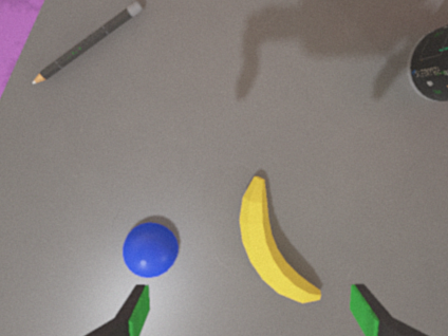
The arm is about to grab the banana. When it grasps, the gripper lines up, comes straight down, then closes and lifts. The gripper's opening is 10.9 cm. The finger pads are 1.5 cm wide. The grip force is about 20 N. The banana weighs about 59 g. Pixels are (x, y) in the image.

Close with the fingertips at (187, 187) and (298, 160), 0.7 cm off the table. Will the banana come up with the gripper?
No.
